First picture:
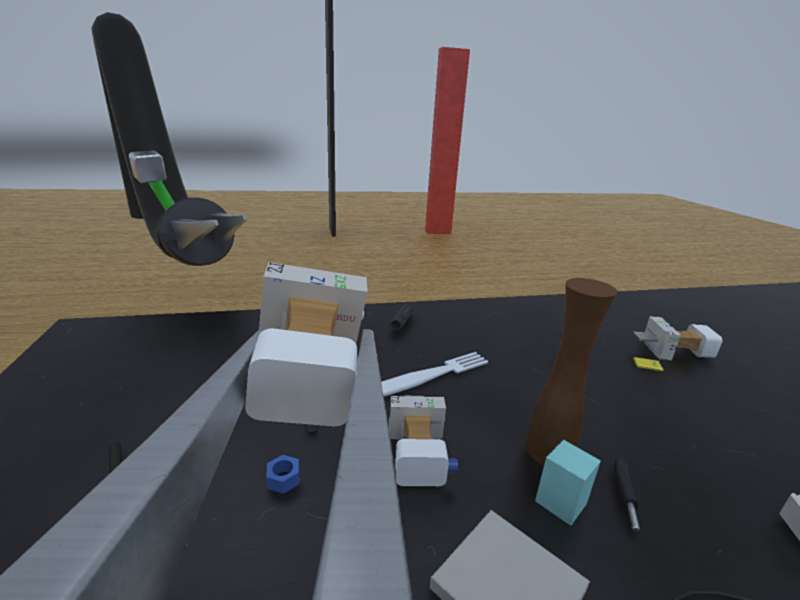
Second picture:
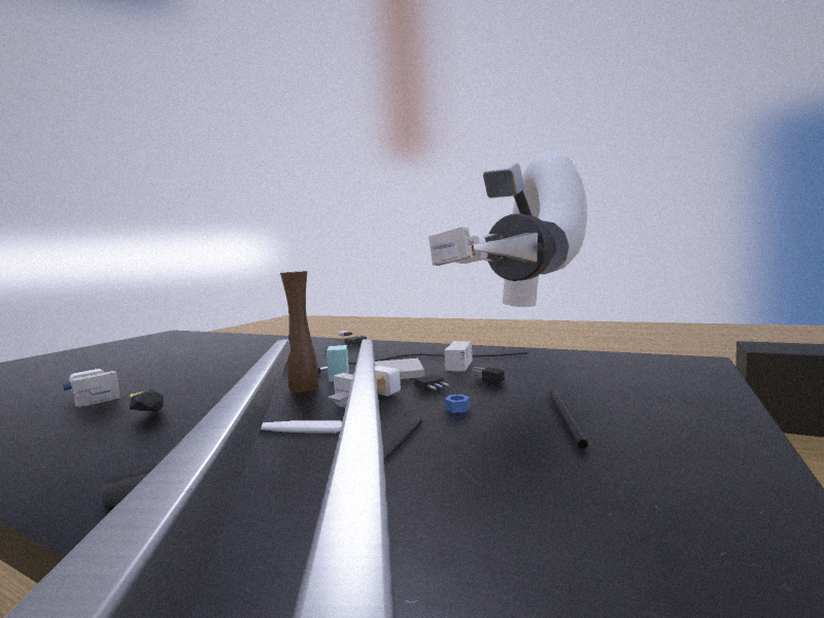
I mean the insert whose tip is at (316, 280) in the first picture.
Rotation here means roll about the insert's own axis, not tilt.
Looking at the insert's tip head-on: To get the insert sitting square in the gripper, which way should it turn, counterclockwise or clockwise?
clockwise
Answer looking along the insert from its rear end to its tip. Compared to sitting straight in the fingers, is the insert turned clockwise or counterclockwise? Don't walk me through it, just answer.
clockwise
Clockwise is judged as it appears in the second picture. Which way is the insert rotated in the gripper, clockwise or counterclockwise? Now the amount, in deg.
counterclockwise, 13 degrees
